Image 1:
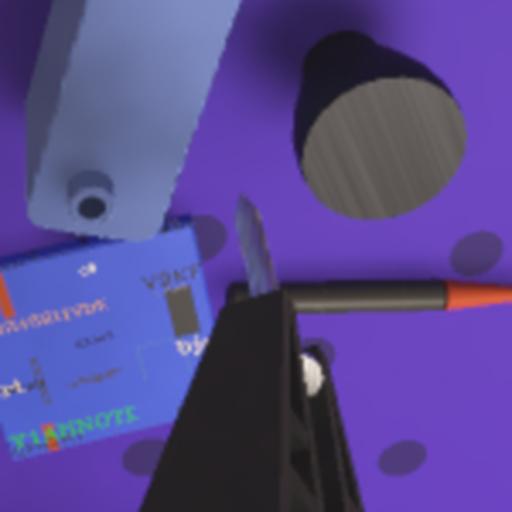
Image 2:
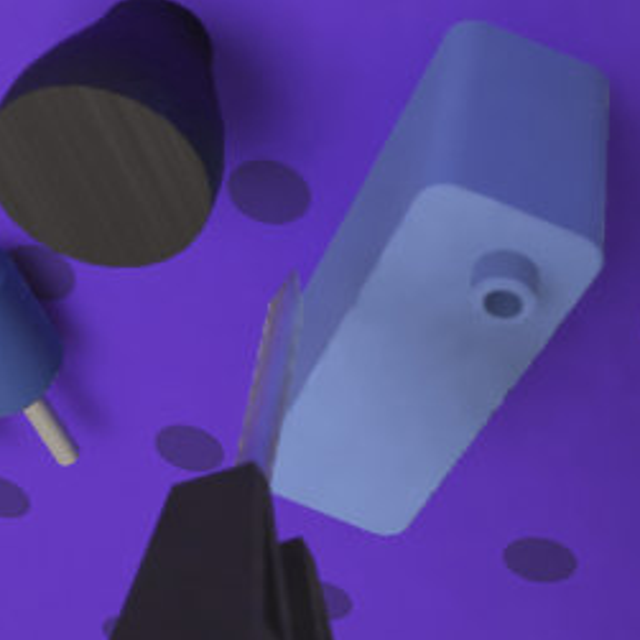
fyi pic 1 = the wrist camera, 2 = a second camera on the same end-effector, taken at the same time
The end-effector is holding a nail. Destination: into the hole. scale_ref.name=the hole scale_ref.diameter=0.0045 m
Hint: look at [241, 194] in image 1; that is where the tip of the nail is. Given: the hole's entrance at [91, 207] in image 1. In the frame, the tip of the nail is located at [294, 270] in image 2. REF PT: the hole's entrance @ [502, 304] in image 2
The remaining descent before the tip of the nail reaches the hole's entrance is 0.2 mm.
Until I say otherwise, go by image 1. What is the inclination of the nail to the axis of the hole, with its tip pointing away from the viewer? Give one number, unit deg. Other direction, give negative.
+2
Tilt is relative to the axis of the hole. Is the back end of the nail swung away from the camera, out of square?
No
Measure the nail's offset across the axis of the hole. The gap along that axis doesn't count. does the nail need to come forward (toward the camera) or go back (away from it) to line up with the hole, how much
forward, 3 mm
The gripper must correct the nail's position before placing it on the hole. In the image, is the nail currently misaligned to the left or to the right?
To the right
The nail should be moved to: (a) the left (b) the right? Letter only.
a
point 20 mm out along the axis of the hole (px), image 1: [99, 292]
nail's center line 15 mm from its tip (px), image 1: [255, 250]
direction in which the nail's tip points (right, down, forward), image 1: [-0.14, -0.44, 0.89]
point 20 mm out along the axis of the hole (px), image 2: [487, 440]
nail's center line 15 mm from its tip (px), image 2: [274, 369]
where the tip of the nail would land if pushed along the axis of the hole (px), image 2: [294, 269]
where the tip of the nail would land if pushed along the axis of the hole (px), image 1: [241, 193]
